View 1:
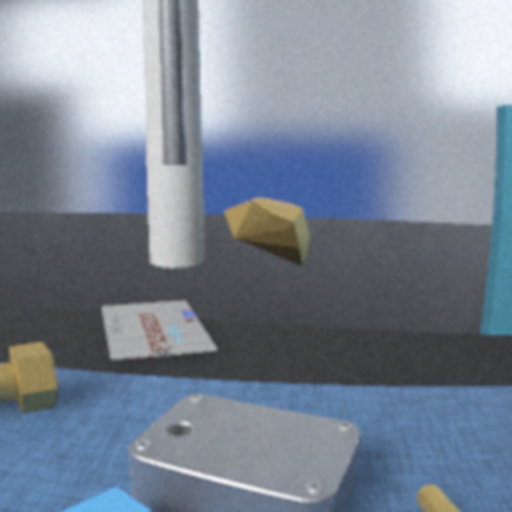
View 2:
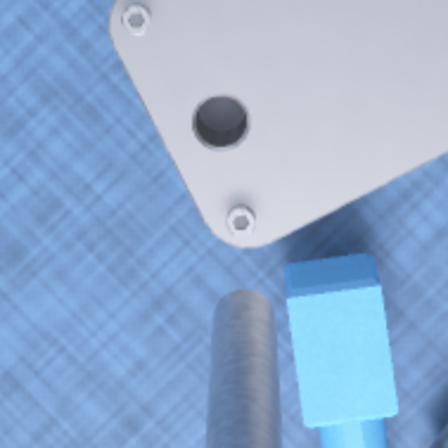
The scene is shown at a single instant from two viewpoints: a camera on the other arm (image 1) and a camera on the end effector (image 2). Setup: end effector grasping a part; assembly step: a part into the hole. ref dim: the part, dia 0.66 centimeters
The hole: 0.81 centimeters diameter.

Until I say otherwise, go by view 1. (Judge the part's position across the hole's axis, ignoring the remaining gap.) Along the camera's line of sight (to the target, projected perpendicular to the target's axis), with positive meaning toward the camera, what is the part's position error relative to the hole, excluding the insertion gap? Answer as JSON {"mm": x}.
{"mm": 4.2}
